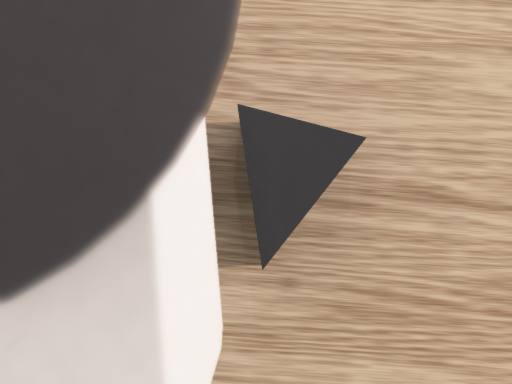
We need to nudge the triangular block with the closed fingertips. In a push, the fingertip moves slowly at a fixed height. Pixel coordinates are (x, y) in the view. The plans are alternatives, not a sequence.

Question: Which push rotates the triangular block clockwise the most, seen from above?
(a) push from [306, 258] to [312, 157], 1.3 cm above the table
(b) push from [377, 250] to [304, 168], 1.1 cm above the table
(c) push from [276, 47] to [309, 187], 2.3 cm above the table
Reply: (c)

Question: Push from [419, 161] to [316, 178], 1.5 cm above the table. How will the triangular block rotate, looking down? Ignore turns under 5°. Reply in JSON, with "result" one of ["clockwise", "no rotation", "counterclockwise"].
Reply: {"result": "counterclockwise"}

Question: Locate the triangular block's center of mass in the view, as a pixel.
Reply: [286, 174]

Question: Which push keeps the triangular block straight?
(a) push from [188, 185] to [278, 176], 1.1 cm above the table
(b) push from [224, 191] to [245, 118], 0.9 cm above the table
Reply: (a)

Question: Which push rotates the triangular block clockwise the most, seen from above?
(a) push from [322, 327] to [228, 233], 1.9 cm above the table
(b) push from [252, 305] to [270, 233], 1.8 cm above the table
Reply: (a)
